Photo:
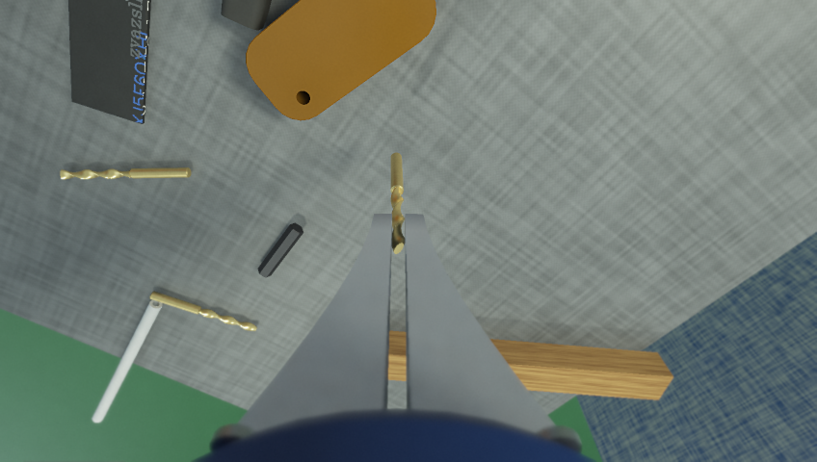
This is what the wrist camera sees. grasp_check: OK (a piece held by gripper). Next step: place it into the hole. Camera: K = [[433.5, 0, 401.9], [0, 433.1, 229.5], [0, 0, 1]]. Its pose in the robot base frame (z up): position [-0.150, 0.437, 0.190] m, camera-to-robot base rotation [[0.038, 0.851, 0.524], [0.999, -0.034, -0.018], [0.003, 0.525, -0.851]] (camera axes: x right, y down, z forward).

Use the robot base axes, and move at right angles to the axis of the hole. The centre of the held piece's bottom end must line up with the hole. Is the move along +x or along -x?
-x
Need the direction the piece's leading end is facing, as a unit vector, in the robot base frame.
[-0.08, -0.02, -1.00]
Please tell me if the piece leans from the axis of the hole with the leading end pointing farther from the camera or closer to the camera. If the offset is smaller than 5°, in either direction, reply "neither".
neither
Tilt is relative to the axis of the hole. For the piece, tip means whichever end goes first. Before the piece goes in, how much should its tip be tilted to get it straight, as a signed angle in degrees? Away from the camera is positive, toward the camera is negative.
+4°
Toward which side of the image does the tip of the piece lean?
Left
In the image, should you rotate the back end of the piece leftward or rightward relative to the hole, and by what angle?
Leftward, 3°
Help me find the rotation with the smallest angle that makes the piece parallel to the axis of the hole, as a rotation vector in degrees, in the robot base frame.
[1, -5, 0]
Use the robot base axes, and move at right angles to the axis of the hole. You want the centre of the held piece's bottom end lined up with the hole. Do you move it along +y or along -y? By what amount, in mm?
-y, 33 mm
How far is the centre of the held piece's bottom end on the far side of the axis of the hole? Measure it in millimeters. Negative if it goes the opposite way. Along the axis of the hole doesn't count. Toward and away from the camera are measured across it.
8
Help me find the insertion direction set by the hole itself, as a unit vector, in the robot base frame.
[0.00, 0.00, -1.00]
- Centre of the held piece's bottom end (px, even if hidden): (396, 157)
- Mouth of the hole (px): (303, 97)
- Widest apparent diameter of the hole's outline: 15 px
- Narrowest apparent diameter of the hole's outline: 13 px
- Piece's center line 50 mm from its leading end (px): (398, 235)
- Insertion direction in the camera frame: [0.00, -0.52, 0.85]
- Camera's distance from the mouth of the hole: 17.1 cm
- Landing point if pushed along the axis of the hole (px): (396, 151)
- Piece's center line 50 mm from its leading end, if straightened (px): (394, 224)
